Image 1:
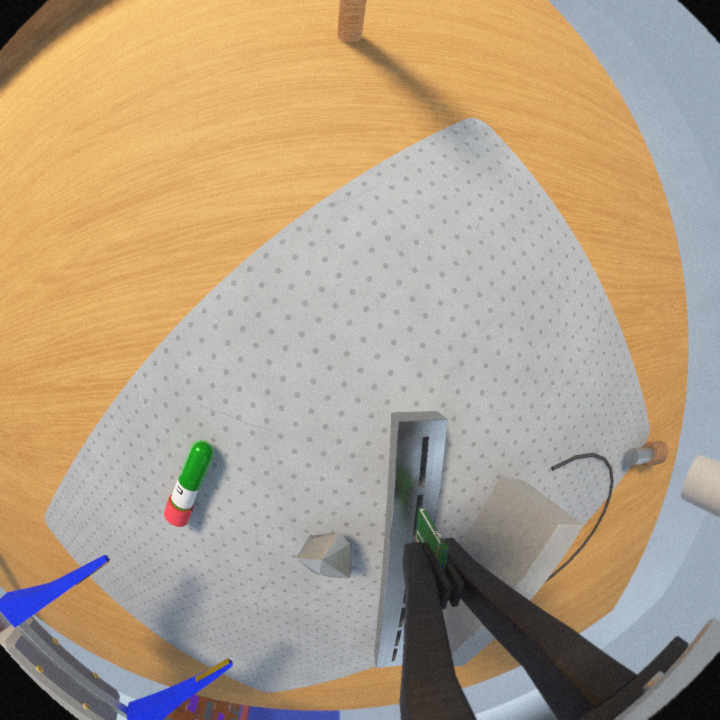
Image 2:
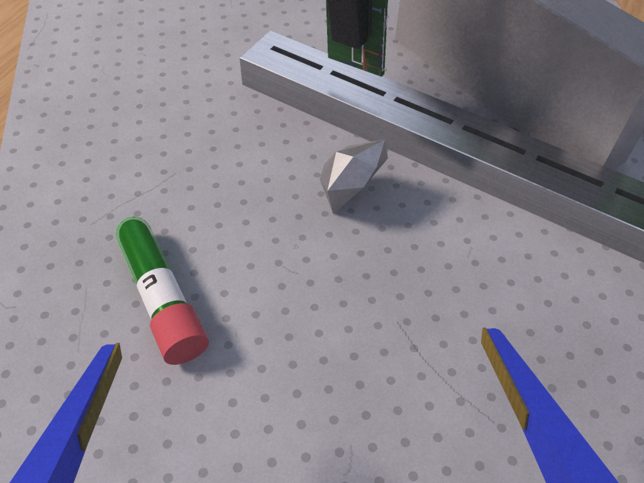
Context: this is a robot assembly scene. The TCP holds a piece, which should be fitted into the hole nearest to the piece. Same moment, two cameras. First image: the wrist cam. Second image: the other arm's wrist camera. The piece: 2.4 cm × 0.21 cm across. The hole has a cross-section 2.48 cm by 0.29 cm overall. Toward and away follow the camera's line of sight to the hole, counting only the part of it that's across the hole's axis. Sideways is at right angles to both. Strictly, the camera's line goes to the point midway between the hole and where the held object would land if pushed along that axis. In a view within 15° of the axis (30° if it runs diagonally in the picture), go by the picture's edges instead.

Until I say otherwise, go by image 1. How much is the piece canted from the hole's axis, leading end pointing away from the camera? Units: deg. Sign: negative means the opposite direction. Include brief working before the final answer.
Leading end at (418, 528)
10 mm back along its center line: (424, 541)
If it were straight, that would be at (424, 542)
The difference has a component of 1.0 px closer to the camera
At about 1.6 px/mm, that's 1.0 / 1.6 = 0.6 mm
Its tail end leans asin(0.6 / 10) = 3° that way, so its leading end points farther from the camera
=> 3
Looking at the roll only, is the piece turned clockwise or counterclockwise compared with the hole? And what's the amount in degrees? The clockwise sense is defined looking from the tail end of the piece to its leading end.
Clockwise, 1°
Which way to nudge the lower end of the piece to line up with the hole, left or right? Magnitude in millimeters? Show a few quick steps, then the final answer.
Leading end at (418, 528), hole at (418, 515)
Gap along the axis ≈ 10.1 mm
Pushed straight in, it lands at (412, 516)
Its miss has a component of 5.2 px left
Scale that way ≈ 2.12 px/mm
Offset = 5.2 / 2.12 = 2.5 mm
=> Right, 2.5 mm
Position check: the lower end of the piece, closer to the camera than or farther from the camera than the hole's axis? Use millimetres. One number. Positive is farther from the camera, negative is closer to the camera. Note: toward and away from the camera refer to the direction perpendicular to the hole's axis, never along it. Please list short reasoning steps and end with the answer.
Image 1: leading end at (418, 528), hole at (418, 515)
Image 2: leading end at (355, 66), hole at (357, 83)
Let g be the gap along the axis, d the offset away from image 1's camera, and s the offset to the right in image 1
s ≈ -2.5 mm
In image 1 it looks 5.5 mm out along the axis: 0.63 g + 0.77 d + 0.01 s = 5.5
In image 2 it looks -1.3 mm across the axis (right is positive): 1.0 d + 0.05 s = -1.3
Solving: g = 10.2 mm, d = -1.2 mm
=> -1.2
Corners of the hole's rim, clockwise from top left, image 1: (417, 495), (423, 494), (418, 534), (412, 535)
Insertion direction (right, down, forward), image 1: [-0.10, -0.05, 0.99]
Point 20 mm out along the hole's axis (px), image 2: (361, 40)
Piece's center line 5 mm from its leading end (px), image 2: (355, 55)
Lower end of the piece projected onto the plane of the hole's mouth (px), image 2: (354, 86)
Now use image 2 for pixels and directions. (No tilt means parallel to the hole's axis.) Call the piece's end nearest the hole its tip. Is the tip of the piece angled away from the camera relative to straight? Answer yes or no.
no
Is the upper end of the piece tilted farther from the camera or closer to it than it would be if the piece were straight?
farther
